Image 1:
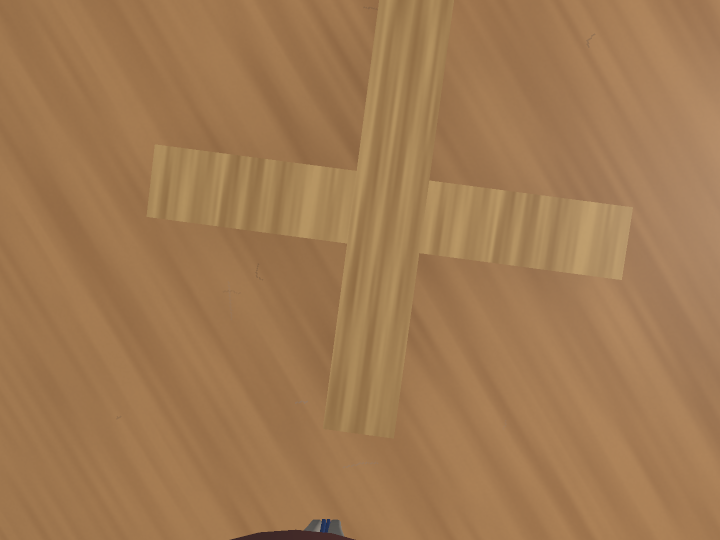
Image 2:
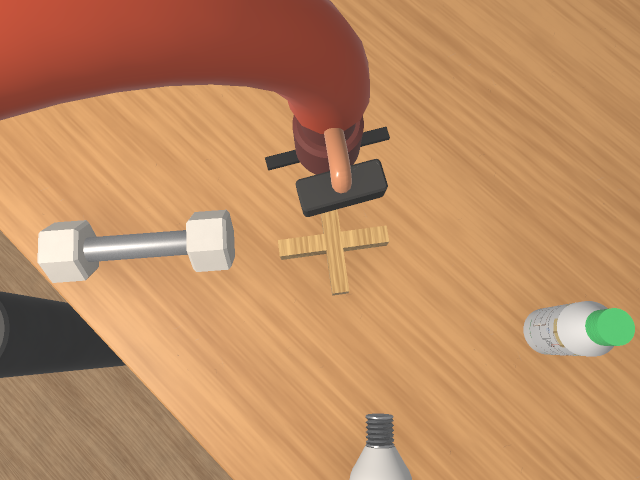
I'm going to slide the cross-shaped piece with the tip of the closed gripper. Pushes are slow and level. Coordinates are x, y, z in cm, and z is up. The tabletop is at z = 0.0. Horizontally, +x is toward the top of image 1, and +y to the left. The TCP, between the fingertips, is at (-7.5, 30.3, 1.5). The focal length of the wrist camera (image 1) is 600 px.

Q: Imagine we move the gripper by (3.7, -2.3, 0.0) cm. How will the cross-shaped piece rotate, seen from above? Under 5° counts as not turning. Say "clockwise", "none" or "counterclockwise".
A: counterclockwise

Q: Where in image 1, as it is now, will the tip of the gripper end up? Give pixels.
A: (423, 377)

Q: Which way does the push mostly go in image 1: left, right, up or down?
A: up

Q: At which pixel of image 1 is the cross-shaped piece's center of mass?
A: (386, 214)

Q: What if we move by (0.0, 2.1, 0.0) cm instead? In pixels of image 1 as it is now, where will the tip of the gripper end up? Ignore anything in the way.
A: (240, 529)
